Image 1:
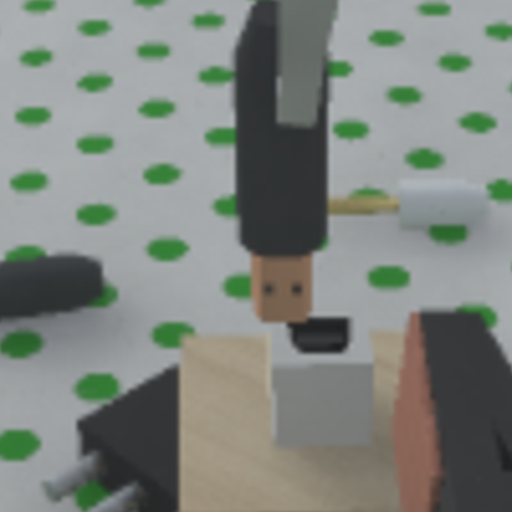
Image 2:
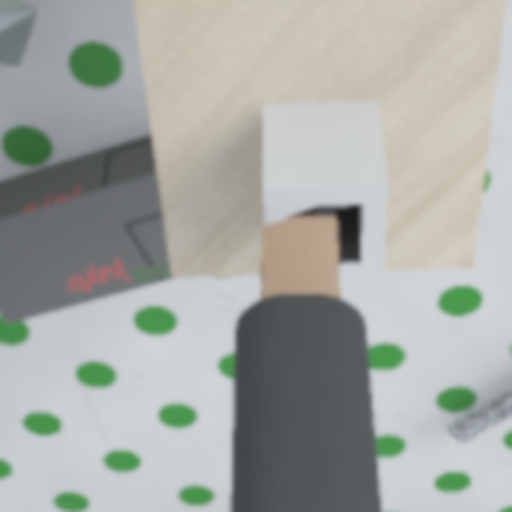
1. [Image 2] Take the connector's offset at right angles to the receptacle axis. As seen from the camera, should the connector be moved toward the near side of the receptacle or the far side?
far

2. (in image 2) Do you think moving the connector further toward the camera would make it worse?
Yes

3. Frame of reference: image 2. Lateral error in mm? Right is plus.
-2.9 mm
